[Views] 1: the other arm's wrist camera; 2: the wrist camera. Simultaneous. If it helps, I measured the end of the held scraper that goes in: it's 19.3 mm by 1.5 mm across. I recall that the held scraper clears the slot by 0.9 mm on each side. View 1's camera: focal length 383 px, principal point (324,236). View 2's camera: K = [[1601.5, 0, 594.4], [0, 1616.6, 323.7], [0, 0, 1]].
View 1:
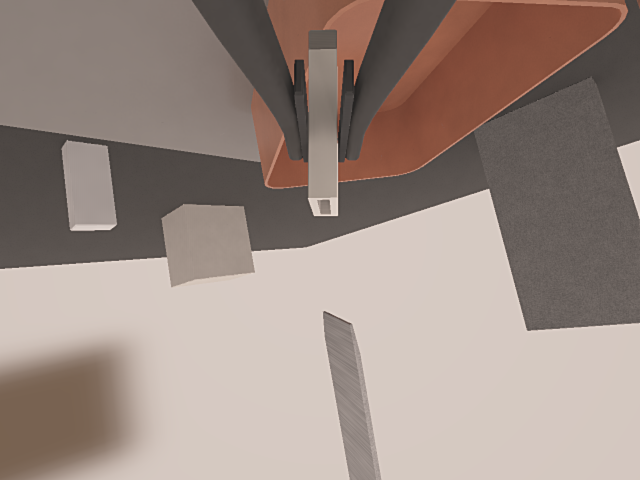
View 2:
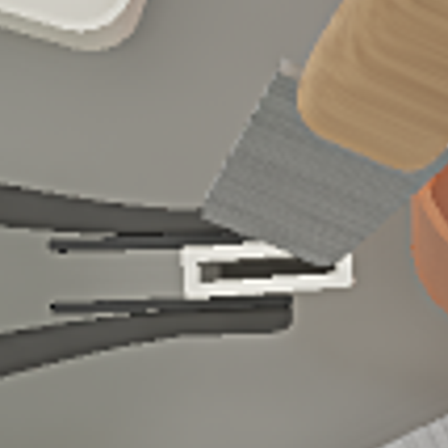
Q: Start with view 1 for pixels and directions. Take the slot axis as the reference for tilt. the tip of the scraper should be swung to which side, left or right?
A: right

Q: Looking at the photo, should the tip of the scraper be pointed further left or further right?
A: It should be pointed further right.

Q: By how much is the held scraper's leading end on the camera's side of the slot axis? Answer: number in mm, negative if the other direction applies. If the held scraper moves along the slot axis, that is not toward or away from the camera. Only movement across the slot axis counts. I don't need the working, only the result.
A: -1.5

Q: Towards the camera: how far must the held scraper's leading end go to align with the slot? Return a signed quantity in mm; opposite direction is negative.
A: 1.5

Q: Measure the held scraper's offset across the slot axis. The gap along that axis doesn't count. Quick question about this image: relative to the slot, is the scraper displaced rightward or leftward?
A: It's displaced rightward.

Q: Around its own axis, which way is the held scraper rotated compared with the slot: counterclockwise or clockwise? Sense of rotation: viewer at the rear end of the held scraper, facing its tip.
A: Clockwise

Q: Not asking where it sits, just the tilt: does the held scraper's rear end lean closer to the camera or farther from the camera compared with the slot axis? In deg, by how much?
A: Farther, 13 deg

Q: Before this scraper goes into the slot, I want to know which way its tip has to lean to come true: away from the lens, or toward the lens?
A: Away from the lens
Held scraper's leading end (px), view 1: (336,317)
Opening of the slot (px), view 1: (324,207)
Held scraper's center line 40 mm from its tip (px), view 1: (359,449)
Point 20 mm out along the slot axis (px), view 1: (324,278)
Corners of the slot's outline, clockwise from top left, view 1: (316,199), (329,199), (331,214), (320,214)
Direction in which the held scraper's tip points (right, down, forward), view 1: [-0.17, -0.98, -0.10]
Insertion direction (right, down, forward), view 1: [0.00, -0.99, 0.13]
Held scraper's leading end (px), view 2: (264,240)
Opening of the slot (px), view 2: (267,267)
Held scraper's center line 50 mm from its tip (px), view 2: (339,147)
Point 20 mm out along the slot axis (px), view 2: (259,265)
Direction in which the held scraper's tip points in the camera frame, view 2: [-0.35, 0.15, 0.92]
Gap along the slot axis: 30.9 mm
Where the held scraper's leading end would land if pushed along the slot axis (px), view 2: (276,245)
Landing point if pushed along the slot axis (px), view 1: (335,208)

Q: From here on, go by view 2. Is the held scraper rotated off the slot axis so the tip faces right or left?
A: Left

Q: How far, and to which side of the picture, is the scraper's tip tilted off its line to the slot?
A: 12° to the left

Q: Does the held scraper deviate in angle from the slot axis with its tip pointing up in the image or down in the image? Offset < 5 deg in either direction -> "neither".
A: Down

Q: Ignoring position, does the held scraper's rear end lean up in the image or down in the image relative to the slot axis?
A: Up

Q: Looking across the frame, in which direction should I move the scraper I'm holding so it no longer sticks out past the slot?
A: To the left.

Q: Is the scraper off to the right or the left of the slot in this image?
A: The right
